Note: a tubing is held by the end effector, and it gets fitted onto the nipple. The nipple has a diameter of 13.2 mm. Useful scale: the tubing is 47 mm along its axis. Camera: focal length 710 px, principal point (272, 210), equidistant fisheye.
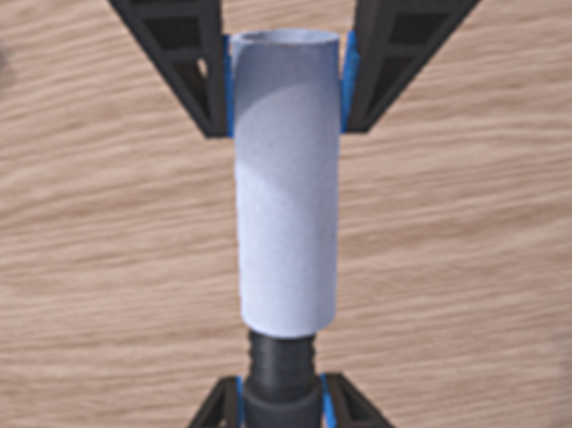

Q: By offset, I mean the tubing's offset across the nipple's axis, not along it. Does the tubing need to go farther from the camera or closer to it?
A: Farther from the camera, by 9 mm.
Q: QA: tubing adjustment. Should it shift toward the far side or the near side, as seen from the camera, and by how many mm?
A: Far side, 9 mm
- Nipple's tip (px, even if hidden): (281, 319)
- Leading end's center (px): (289, 312)
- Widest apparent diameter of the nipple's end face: 55 px
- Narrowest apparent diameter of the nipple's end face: 28 px
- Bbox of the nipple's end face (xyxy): [254, 306, 309, 334]
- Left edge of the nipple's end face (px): (254, 320)
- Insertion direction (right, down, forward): [0.02, 0.93, 0.37]
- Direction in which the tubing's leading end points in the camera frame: [0.02, 0.93, 0.37]
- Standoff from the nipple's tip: 7 mm
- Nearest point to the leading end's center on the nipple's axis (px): (281, 287)
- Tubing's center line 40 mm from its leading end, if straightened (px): (286, 79)
